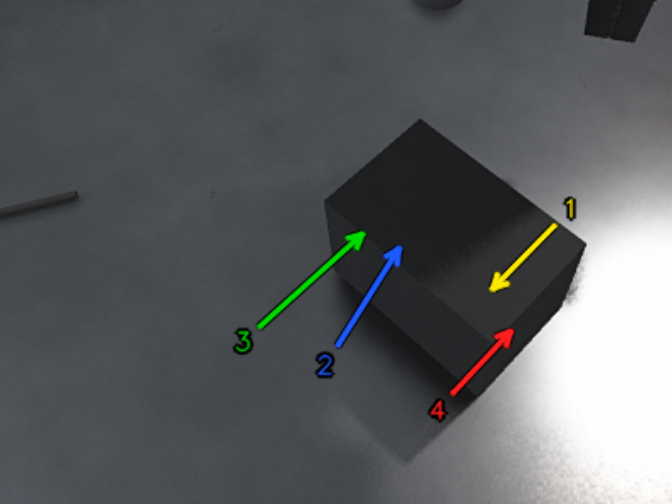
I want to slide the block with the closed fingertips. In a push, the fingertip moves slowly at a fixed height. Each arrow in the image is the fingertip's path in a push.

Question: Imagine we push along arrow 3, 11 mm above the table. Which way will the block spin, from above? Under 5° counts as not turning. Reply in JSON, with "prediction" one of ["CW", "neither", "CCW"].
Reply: {"prediction": "CW"}
